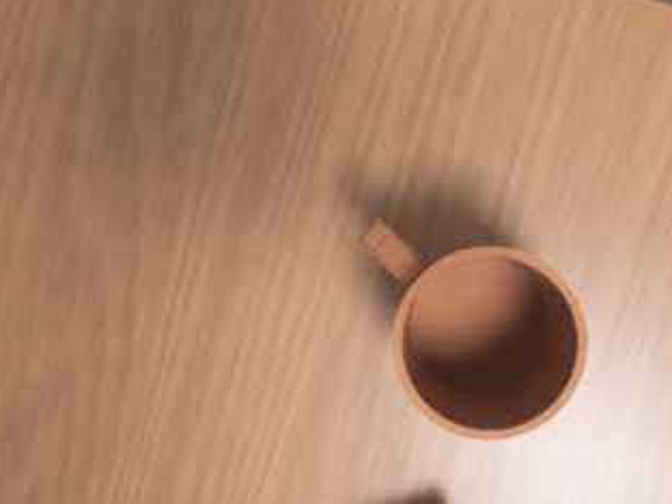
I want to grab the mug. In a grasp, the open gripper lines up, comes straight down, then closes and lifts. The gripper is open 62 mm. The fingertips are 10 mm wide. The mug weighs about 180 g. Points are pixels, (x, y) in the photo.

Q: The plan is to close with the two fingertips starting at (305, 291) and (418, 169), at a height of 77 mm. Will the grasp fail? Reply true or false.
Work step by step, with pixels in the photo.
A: Way in: clear.
Between the pads: nothing. They close 9 mm short of it.
Answer: true
